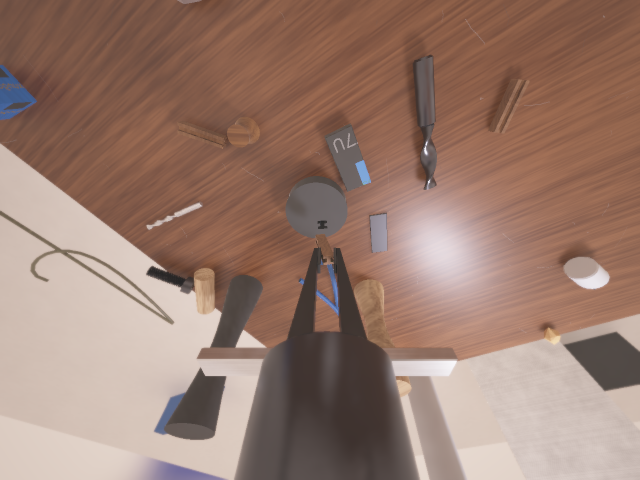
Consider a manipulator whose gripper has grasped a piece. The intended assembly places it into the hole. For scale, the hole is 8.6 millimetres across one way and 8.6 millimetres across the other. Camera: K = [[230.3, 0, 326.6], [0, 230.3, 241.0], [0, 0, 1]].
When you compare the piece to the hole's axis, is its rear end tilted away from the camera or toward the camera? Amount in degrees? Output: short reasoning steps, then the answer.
Tip at (320, 238)
30 mm back along its center line: (327, 257)
If it were straight, that would be at (319, 260)
The difference has a component of 2.4 px toward the camera
At about 1.05 px/mm, that's 2.4 / 1.05 = 2.3 mm
Its rear end leans asin(2.3 / 30) = 4° that way, so its tip points away from the camera
So: 4 degrees toward
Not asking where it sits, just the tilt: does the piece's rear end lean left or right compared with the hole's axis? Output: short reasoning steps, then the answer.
Tip at (320, 238)
30 mm back along its center line: (327, 257)
If it were straight, that would be at (319, 260)
The difference has a component of 8.6 px right
At about 1.35 px/mm, that's 8.6 / 1.35 = 6.4 mm
Its rear end leans asin(6.4 / 30) = 12° that way, so its tip points left
So: Right
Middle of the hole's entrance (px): (322, 224)
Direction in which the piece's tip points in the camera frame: [-0.22, -0.50, 0.84]
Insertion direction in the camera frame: [0.00, -0.57, 0.82]
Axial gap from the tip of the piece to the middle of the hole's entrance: 18.1 mm
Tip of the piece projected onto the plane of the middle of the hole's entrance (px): (320, 227)
